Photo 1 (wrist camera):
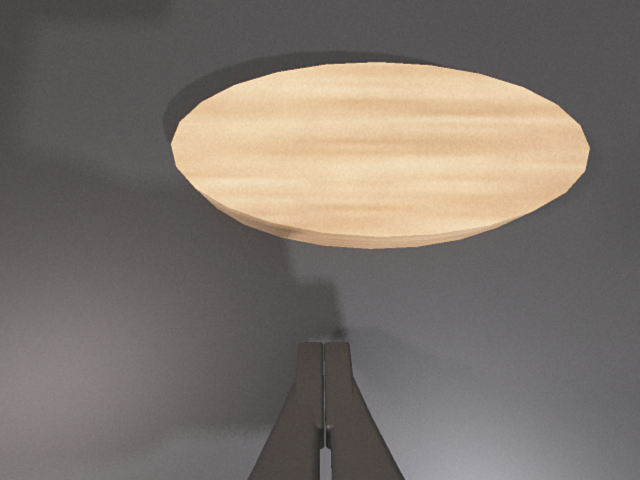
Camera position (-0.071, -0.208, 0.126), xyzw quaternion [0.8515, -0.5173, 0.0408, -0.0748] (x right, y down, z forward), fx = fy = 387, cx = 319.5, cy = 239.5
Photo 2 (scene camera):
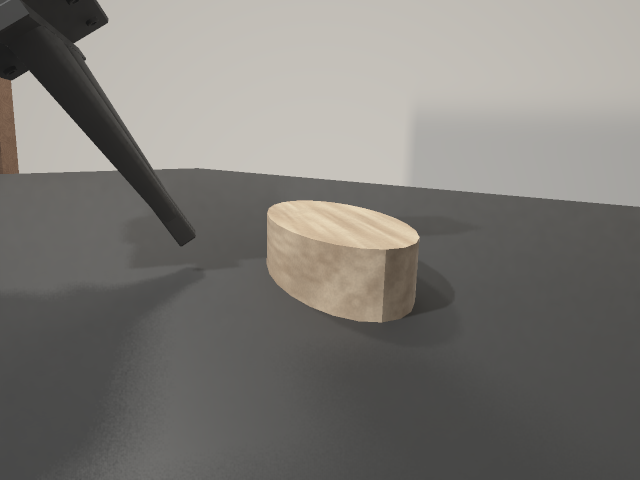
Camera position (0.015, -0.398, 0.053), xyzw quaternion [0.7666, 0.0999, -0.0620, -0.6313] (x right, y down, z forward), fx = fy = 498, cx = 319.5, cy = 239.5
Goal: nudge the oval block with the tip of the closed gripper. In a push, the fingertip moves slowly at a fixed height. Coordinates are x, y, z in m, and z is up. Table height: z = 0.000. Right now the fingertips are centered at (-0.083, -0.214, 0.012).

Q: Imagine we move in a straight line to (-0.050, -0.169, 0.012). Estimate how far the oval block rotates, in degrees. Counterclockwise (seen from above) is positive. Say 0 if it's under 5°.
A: -16
